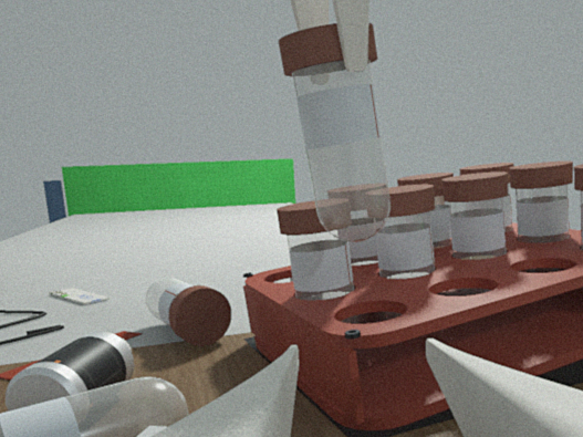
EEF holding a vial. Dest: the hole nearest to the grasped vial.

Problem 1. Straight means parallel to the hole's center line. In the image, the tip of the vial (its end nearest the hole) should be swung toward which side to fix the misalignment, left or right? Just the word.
left
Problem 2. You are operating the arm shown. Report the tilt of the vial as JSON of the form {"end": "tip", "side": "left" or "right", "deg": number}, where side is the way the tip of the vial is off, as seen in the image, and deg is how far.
{"end": "tip", "side": "right", "deg": 2}
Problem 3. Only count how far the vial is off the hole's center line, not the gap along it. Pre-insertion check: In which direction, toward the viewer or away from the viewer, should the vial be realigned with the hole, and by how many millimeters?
Away from the viewer, 4 mm
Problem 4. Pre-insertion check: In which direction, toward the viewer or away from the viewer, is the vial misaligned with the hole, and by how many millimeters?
Toward the viewer, 4 mm
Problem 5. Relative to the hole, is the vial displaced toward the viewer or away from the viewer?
Toward the viewer
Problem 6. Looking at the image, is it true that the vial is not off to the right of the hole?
Yes
